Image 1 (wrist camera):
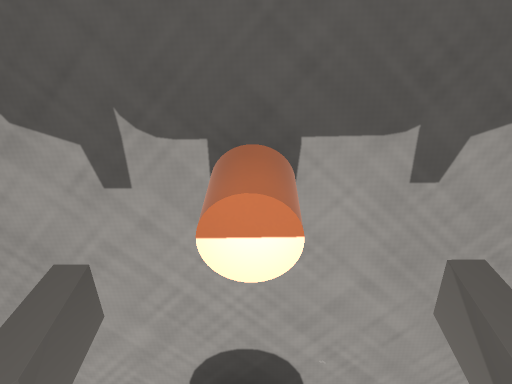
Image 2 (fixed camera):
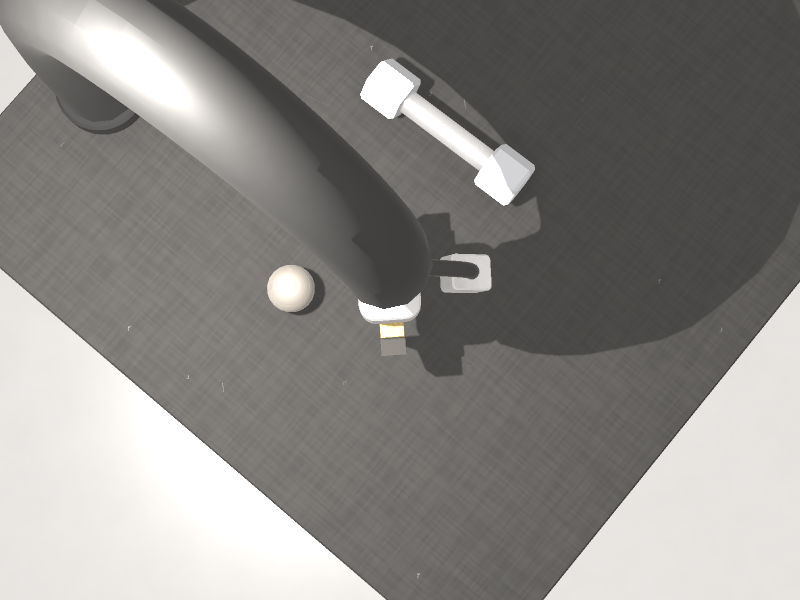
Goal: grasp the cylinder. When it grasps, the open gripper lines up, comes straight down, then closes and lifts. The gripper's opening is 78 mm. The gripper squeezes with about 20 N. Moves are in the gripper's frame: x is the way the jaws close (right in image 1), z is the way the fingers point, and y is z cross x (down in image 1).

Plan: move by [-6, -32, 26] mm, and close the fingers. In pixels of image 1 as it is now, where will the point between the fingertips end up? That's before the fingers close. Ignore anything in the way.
[241, 119]

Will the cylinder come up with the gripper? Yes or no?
No

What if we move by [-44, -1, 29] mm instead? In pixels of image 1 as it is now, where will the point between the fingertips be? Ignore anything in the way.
[115, 219]
